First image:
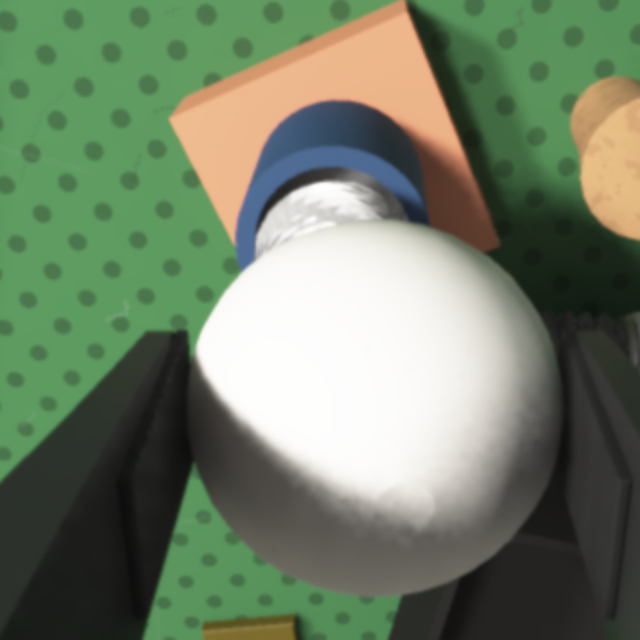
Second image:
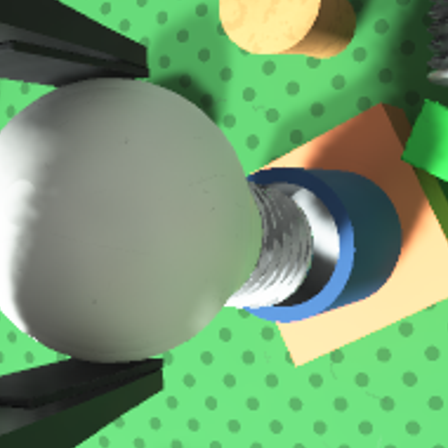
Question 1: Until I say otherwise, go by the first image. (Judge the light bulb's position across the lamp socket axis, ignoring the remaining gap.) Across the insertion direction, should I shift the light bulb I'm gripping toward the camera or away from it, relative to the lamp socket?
I should shift it away from the camera.
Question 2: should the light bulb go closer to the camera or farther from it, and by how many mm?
farther from the camera, 1 mm
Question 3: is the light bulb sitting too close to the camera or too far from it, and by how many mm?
too close to the camera, 1 mm
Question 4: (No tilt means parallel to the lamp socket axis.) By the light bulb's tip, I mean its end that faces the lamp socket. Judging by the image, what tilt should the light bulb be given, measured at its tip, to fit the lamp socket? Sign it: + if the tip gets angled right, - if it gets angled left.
7.6°
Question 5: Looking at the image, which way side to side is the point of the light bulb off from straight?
Left
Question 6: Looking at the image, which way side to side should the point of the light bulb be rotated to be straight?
Right
